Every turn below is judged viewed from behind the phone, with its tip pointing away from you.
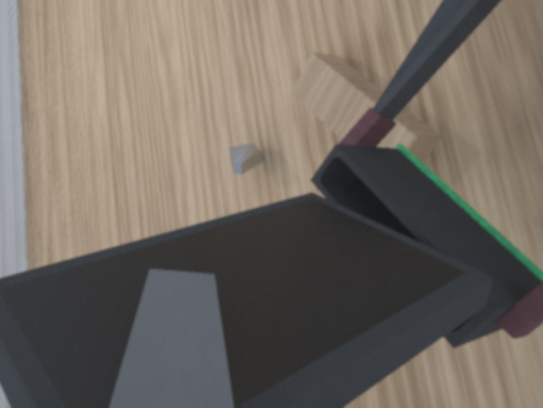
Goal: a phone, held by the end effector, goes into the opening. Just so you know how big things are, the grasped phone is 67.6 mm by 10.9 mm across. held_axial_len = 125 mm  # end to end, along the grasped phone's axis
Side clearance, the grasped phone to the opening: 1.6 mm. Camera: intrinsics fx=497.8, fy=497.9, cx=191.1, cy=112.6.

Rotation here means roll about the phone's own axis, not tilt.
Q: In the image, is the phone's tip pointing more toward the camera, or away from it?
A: Away
